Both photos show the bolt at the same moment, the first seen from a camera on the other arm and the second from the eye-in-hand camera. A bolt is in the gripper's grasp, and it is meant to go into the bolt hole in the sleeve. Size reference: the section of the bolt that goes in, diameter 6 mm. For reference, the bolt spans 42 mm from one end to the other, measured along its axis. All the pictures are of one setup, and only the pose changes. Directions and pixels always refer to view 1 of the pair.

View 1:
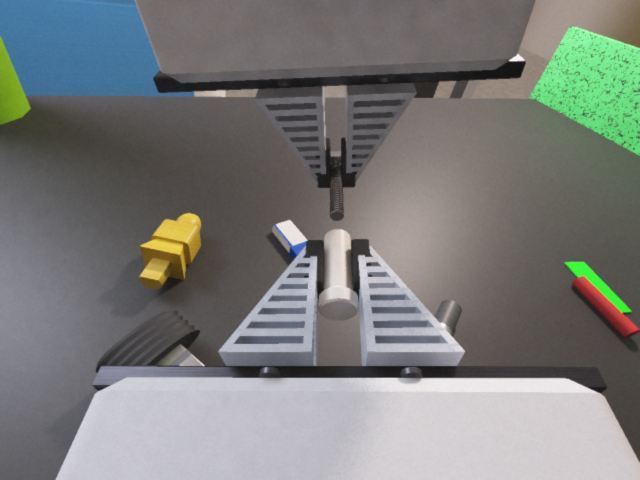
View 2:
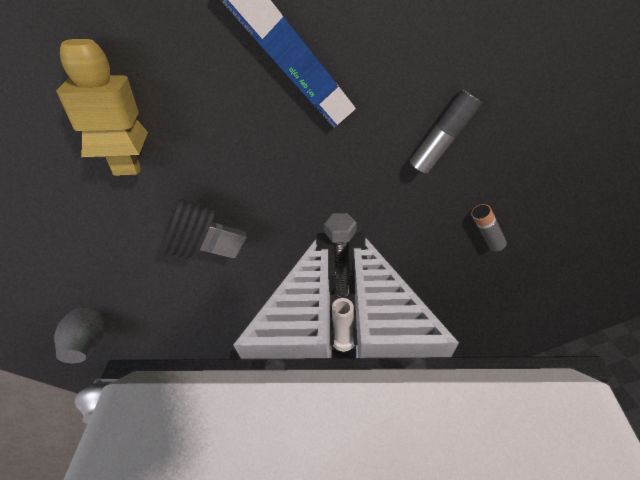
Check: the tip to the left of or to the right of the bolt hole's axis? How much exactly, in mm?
0.0 mm

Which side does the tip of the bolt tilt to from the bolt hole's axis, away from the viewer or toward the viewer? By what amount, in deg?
0 degrees
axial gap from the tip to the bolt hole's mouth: 12.5 mm

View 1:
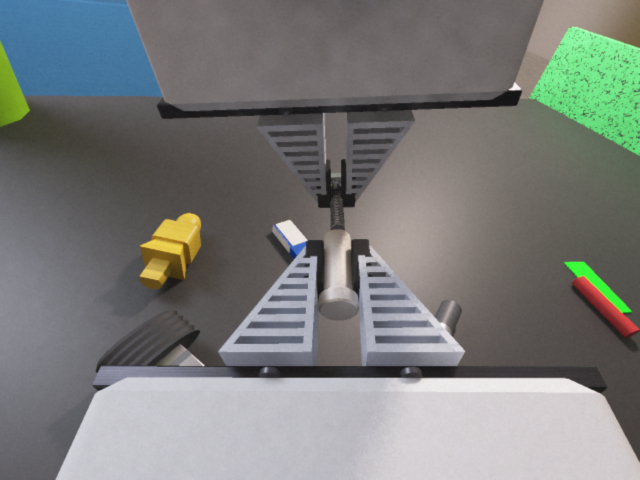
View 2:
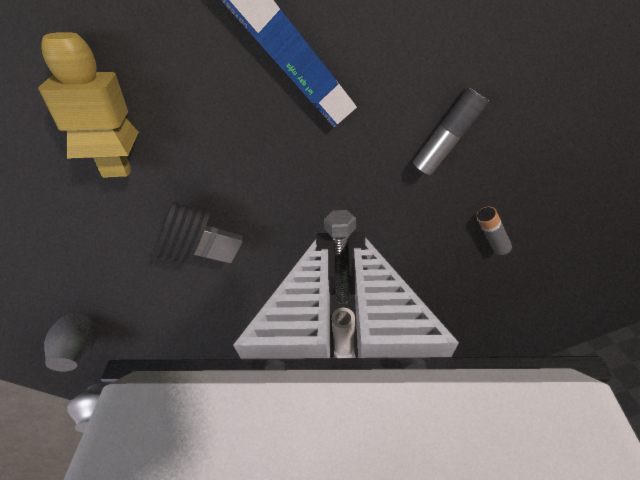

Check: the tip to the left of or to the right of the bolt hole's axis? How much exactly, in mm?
0.2 mm right

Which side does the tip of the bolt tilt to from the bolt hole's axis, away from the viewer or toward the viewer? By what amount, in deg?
8 degrees toward
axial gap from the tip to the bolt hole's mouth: 8.5 mm

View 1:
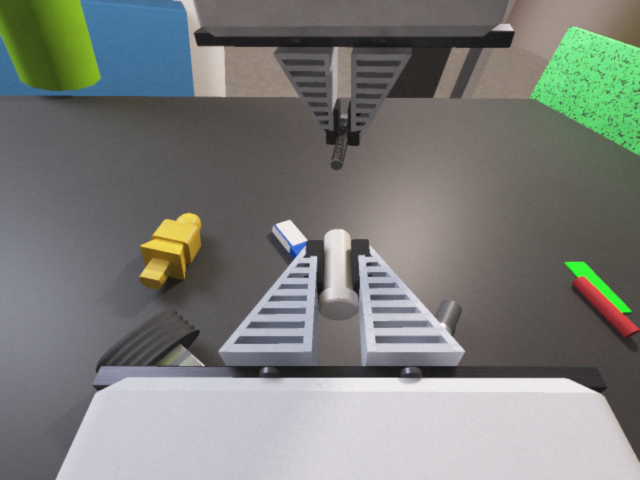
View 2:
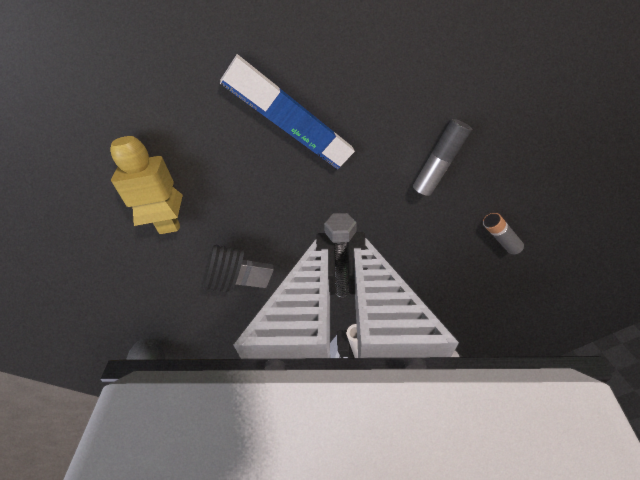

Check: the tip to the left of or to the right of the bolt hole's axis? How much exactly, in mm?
0.1 mm right
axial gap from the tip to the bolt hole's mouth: 43.9 mm

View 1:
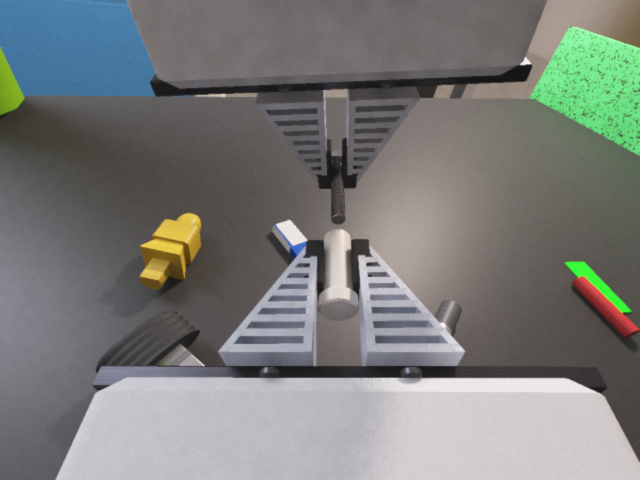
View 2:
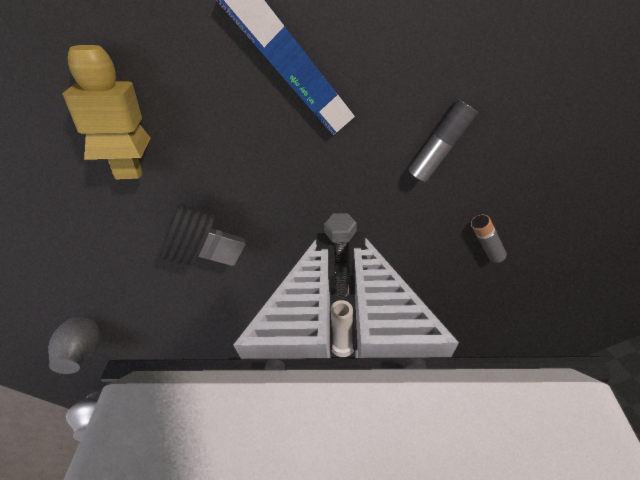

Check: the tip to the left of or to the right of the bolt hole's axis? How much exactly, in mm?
0.5 mm right

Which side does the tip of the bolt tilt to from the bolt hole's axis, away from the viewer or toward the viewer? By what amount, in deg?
4 degrees away
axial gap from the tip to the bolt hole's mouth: 11.4 mm

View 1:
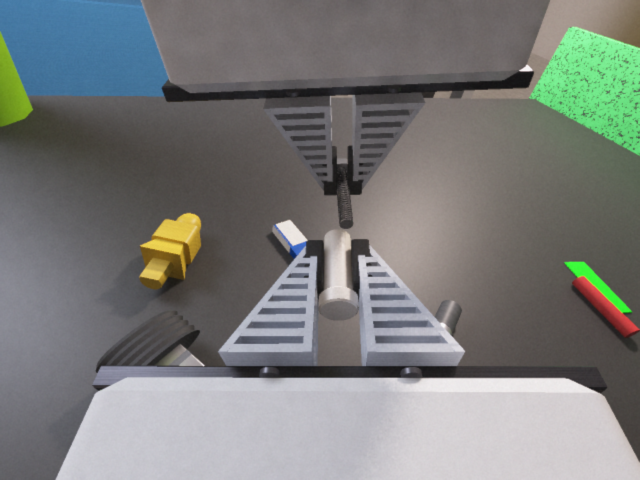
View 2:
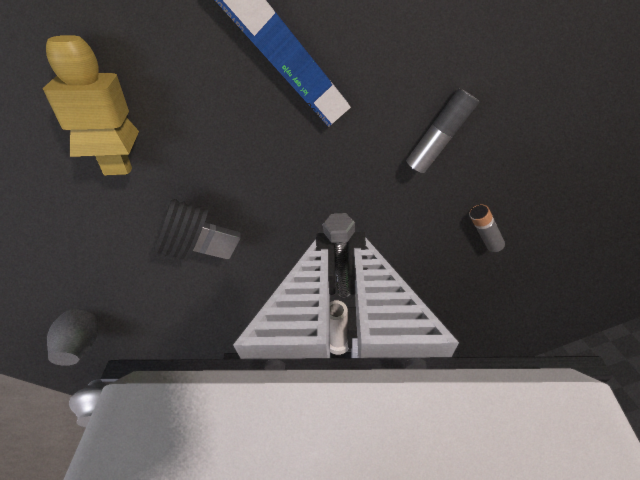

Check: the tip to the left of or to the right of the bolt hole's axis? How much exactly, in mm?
3.7 mm right

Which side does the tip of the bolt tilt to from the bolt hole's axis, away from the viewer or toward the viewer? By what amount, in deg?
0 degrees
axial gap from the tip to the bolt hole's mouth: 10.3 mm

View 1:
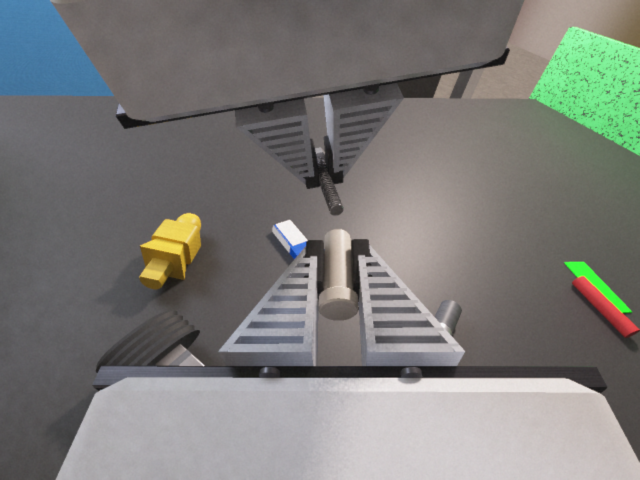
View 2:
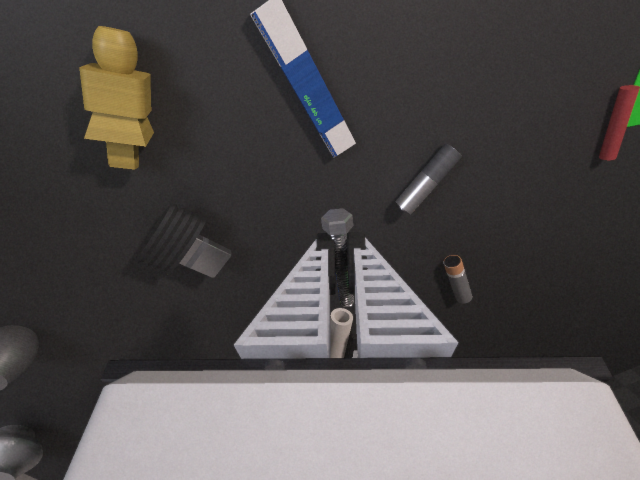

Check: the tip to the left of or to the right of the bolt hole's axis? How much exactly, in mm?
0.0 mm

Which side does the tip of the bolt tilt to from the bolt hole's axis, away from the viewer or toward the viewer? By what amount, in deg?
1 degree toward
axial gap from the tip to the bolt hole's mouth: 12.2 mm
